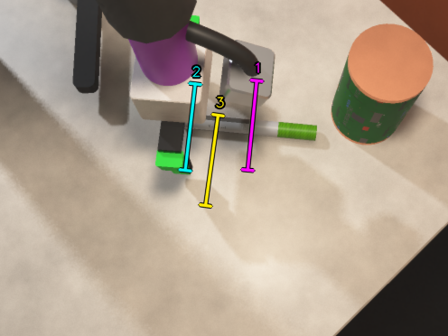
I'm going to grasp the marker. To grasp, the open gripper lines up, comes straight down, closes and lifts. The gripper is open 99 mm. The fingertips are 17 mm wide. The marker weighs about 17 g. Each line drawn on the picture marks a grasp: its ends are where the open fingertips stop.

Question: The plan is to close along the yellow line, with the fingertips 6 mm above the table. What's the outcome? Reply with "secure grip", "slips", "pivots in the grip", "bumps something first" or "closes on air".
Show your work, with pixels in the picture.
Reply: Open fingertips: (205, 205) and (218, 115)
Way in: clear.
The fingers overlap it by 11 mm from their tips.
Width at the pads: 24 mm
Once gripped, the pads press on it head-on.
Weight: about 17 g
Center of mass: (249, 126), 35 mm horizontally from the middle of where it's gripped
The pads can hold that.
Answer: secure grip
